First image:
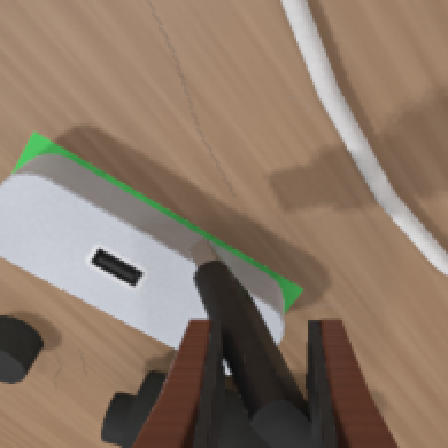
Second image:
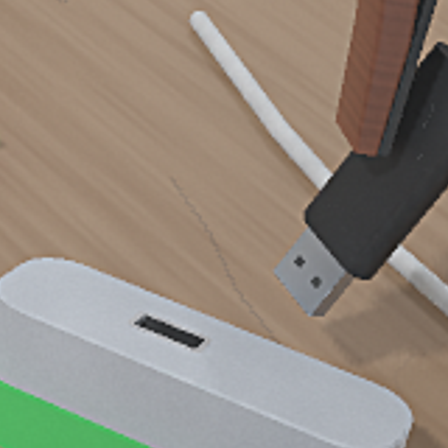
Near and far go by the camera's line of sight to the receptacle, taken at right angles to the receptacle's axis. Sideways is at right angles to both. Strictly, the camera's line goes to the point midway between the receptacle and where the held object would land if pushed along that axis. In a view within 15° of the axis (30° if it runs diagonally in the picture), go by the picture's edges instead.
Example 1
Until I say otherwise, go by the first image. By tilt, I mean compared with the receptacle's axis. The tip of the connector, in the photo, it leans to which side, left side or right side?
left
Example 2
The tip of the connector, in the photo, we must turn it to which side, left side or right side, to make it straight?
right
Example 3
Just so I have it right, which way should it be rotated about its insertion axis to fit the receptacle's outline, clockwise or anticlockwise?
Anticlockwise
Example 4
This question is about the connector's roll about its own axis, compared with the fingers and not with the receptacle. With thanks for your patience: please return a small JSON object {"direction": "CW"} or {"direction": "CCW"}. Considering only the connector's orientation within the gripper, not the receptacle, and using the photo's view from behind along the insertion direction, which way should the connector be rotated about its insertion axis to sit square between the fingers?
{"direction": "CW"}
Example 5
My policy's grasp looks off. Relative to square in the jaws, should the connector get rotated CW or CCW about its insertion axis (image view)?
CW
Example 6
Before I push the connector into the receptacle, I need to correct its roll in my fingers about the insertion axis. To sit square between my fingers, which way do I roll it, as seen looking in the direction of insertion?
Clockwise
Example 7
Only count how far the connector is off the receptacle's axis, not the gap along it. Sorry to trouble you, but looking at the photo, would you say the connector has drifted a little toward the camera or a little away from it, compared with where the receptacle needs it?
toward
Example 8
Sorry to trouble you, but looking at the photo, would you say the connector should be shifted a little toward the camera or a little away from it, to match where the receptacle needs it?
away
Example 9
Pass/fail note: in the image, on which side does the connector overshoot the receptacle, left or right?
Right
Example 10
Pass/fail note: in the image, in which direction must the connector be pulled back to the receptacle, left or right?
Left
